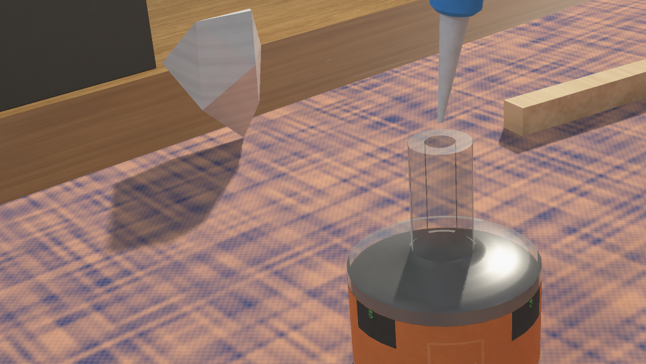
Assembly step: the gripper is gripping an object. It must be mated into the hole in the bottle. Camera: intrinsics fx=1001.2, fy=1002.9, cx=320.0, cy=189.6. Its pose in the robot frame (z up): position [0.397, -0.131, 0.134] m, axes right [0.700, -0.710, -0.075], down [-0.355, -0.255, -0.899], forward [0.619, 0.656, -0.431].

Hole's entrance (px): [439, 141]
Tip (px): [440, 121]
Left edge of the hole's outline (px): [424, 142]
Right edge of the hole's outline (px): [455, 141]
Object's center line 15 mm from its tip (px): [449, 50]
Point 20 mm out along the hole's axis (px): [437, 46]
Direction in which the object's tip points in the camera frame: [-0.06, 0.88, 0.48]
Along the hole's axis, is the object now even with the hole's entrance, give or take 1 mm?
No
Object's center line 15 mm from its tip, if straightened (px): [438, 49]
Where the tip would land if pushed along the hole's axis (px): [440, 141]
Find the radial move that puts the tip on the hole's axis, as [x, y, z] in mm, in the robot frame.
[-0.1, 0.2, 0.0]
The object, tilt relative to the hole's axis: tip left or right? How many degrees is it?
8.2° left
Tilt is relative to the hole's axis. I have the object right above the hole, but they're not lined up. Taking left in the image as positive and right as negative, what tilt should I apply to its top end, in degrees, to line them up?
8.2°
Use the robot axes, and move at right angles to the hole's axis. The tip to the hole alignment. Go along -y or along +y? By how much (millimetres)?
0.2 mm +y
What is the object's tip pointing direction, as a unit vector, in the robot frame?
[-0.06, 0.14, -0.99]
